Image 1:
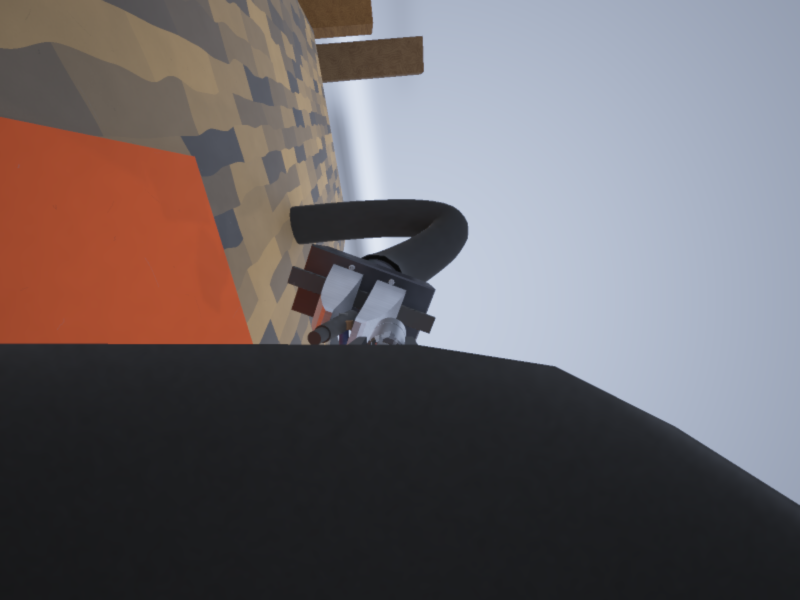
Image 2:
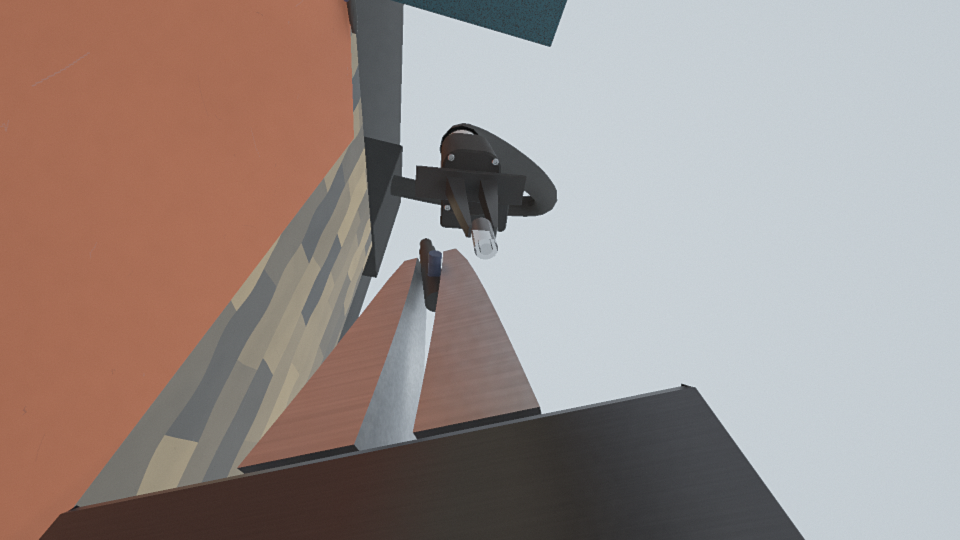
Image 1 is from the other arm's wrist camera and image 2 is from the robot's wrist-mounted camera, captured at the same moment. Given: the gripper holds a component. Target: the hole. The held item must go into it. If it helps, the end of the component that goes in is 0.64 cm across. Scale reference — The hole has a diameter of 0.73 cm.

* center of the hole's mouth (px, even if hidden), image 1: (389,333)
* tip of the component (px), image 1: (314,338)
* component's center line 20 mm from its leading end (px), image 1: (332,328)
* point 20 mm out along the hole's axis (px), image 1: (392,322)
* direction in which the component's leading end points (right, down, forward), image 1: [-0.15, 0.11, -0.98]
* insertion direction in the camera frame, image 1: [-0.03, 0.14, -0.99]
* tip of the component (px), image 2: (425,243)
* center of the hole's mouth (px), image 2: (486,249)
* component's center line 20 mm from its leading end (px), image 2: (429,263)
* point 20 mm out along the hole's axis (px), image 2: (491,269)
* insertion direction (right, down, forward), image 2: [-0.10, -0.54, 0.83]
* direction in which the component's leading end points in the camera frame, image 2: [-0.23, -0.52, 0.82]
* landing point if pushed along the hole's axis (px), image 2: (426,240)
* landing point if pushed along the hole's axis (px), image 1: (311,340)
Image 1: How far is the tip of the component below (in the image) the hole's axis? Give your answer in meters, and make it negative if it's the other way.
0.0034
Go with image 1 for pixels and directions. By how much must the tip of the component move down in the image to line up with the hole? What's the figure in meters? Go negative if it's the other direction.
-0.0034
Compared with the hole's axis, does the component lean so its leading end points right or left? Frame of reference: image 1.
left
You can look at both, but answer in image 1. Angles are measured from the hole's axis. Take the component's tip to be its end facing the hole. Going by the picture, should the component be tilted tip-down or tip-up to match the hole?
tip-down
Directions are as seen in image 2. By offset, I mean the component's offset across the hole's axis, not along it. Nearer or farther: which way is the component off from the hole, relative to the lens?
Nearer
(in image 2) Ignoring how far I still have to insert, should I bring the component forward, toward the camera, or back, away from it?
I should bring it back.
